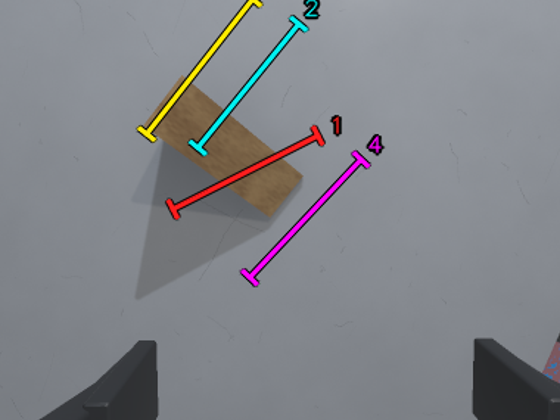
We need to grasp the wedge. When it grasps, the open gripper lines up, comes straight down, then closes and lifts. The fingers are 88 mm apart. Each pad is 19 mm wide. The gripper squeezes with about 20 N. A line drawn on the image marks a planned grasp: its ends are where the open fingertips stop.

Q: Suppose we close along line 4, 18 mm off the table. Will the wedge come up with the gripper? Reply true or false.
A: false
